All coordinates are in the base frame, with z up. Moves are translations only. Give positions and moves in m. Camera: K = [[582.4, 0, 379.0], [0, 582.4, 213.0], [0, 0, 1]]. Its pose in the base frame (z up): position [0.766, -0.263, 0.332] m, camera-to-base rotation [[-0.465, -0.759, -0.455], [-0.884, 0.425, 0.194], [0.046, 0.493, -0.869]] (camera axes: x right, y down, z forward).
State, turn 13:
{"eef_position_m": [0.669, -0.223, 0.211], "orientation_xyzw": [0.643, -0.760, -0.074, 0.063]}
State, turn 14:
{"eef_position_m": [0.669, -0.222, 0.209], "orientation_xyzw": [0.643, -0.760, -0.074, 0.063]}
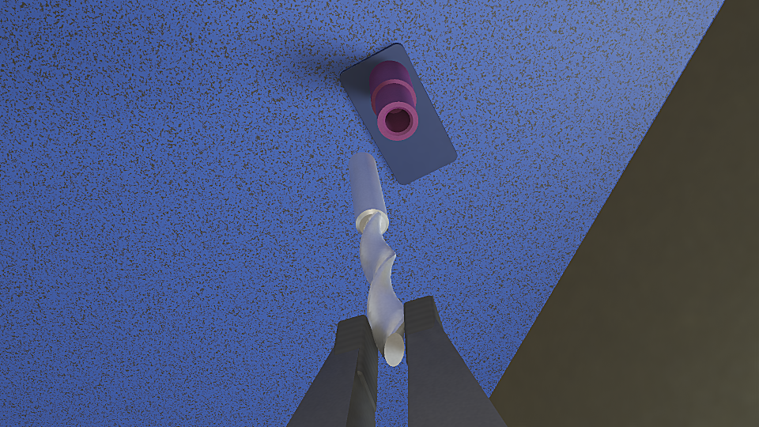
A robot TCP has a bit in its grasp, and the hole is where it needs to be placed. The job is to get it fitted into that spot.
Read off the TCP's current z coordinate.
0.209

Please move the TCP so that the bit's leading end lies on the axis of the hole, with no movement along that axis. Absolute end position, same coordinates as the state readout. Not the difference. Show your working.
Now at [0.669, -0.222, 0.209]
Move by [-0.004, -0.018, 0.000]
x: 0.669 - 0.004 = 0.665
y: -0.222 - 0.018 = -0.240
z: 0.209 + 0.000 = 0.209
Answer: [0.665, -0.240, 0.209]

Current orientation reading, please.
[0.643, -0.760, -0.074, 0.063]

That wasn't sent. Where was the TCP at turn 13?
[0.669, -0.223, 0.211]
